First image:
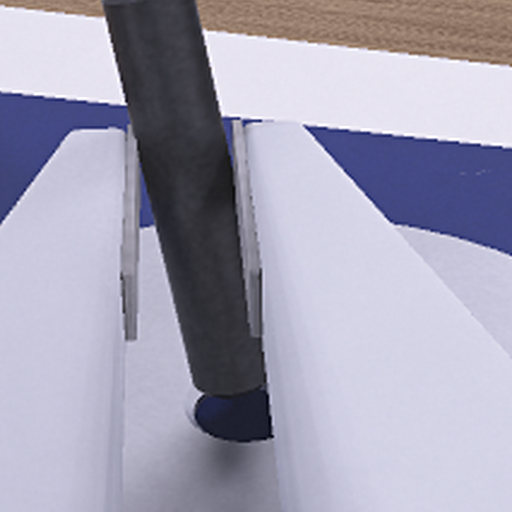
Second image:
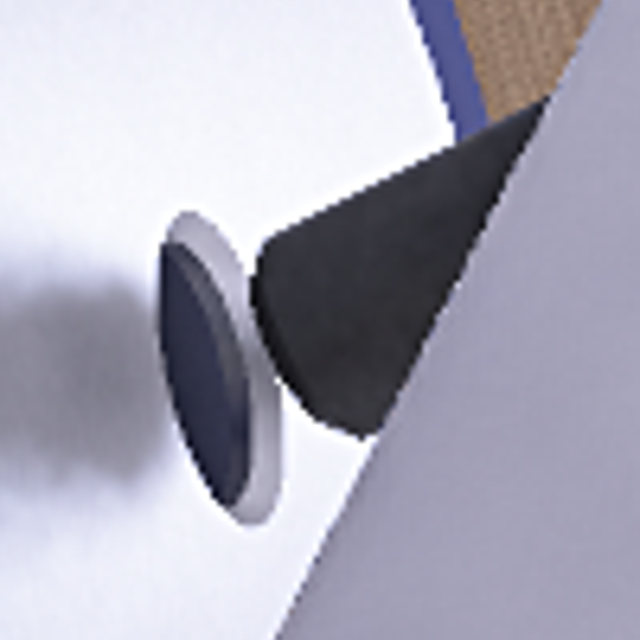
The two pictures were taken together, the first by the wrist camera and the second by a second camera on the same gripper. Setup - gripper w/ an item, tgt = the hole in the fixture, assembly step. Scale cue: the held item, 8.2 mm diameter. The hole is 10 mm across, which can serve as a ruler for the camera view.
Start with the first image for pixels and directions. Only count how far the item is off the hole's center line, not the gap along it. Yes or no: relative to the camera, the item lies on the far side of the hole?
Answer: No
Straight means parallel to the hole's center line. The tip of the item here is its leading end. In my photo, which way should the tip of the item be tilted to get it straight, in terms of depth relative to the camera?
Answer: Away from the camera
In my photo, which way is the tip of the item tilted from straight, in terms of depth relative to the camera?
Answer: Toward the camera
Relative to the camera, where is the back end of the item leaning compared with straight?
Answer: Away from the camera
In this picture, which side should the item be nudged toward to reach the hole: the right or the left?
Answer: It should be nudged toward the right.
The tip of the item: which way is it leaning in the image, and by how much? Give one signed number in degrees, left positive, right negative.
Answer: -10°
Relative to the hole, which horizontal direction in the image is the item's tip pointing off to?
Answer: Right
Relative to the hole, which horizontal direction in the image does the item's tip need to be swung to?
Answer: Left
